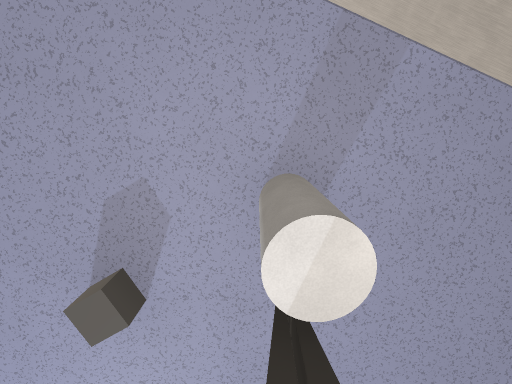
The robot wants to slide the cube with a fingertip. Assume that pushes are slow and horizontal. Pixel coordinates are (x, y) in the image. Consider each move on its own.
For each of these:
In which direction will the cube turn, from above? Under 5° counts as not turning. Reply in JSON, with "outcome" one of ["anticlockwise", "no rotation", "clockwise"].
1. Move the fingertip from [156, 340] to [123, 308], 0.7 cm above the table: {"outcome": "no rotation"}
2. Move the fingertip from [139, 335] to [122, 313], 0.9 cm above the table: {"outcome": "no rotation"}
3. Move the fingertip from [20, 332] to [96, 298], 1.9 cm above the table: {"outcome": "clockwise"}
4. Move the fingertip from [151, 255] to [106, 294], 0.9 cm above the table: {"outcome": "anticlockwise"}
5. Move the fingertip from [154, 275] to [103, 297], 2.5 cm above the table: {"outcome": "anticlockwise"}
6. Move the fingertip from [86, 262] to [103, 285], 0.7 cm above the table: {"outcome": "no rotation"}
